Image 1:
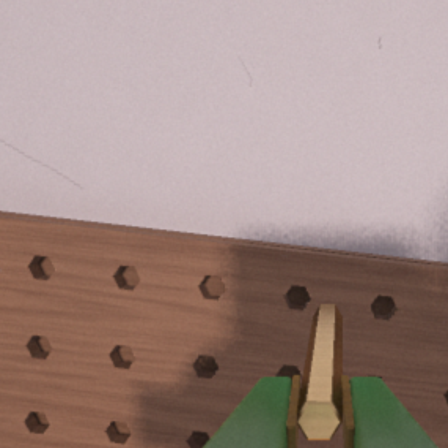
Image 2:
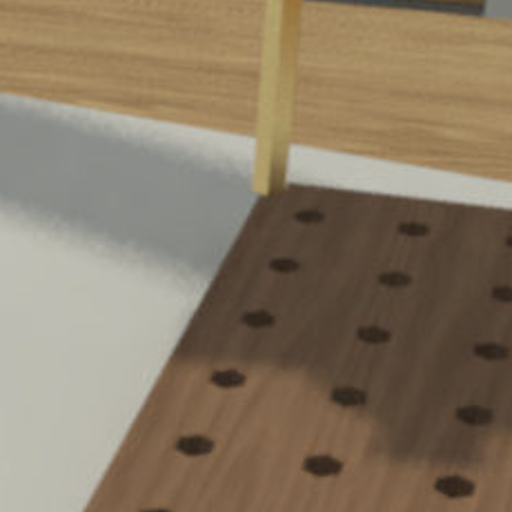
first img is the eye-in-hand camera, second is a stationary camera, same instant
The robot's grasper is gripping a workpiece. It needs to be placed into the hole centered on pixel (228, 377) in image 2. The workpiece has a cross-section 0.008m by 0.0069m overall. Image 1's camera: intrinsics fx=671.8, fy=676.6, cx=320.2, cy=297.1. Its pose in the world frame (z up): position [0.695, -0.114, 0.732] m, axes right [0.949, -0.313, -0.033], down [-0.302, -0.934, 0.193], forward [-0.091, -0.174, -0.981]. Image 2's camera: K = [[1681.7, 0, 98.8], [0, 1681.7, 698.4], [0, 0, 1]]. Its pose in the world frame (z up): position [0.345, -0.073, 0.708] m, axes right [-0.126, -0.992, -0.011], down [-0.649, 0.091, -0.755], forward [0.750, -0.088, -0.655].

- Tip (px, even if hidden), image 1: x=327, y=316
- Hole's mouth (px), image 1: x=211, y=287
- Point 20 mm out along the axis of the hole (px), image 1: x=198, y=300
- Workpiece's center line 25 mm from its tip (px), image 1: x=325, y=342
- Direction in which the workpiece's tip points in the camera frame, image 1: [0.03, -0.22, 0.98]
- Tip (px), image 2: x=269, y=189
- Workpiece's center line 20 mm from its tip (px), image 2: x=276, y=96
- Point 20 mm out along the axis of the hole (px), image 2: x=232, y=289
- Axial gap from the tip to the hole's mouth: 25.0 mm
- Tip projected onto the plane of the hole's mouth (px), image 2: x=263, y=297
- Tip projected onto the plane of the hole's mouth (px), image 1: x=329, y=297
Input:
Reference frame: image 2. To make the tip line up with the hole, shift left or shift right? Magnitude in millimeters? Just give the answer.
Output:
6.5 mm left
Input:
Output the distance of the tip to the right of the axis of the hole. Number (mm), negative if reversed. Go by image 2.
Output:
6.5
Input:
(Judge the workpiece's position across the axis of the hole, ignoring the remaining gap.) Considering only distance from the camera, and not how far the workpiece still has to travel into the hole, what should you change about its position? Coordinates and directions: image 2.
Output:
Move it closer to the camera
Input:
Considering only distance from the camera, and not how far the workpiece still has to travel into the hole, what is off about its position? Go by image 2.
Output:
It is too far from the camera
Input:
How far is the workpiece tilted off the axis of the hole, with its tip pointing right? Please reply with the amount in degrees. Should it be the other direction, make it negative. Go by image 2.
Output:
-1
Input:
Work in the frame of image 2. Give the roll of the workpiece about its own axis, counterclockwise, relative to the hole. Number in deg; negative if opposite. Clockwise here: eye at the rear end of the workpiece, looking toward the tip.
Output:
6
